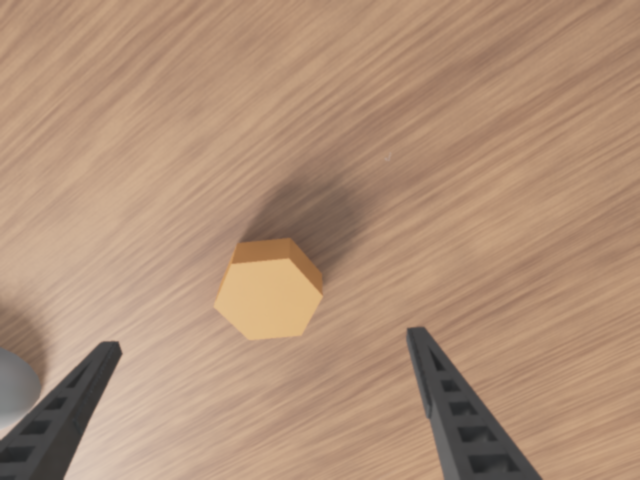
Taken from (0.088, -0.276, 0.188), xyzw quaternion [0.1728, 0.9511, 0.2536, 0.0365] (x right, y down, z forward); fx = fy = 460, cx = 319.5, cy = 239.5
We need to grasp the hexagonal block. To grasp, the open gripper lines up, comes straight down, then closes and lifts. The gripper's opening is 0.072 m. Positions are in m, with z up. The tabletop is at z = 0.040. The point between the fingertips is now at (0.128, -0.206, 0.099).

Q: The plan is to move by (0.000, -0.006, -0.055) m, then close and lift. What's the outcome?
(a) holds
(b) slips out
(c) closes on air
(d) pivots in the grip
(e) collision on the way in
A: c

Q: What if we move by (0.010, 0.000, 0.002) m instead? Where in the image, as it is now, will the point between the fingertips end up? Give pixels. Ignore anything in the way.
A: (225, 357)

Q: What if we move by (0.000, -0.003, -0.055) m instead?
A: (273, 227)
